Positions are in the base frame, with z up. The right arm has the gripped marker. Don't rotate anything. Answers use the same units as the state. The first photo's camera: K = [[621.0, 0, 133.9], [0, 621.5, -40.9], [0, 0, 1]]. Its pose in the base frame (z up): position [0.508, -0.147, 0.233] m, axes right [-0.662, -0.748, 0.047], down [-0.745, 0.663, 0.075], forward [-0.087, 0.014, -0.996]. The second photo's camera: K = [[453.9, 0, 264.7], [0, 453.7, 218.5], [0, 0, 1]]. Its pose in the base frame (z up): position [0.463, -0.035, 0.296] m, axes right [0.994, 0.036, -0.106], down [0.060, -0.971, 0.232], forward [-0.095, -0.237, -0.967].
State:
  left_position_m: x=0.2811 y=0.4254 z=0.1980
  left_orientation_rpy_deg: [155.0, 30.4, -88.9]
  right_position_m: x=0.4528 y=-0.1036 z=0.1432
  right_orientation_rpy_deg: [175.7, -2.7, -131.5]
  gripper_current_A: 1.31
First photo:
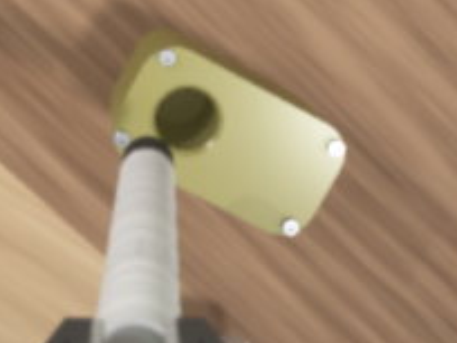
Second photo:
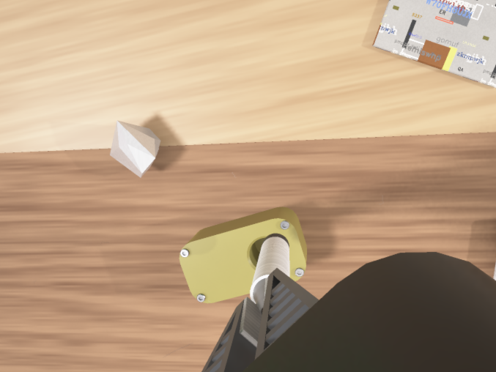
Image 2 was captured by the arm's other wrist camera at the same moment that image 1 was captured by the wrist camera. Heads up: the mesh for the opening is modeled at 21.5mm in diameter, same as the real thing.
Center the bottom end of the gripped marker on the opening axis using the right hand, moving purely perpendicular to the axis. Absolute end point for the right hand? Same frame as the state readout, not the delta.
x=0.4458 y=-0.1169 z=0.1432

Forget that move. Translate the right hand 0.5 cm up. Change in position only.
x=0.0000 y=0.0000 z=0.0050
